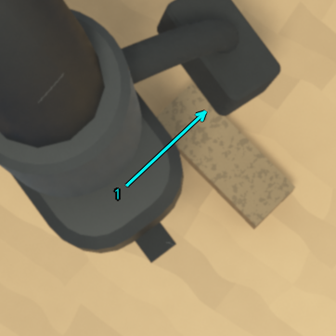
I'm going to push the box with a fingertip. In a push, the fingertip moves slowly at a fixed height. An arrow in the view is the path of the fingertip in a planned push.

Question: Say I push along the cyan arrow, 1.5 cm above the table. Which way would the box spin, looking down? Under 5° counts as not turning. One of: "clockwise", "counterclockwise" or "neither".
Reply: clockwise
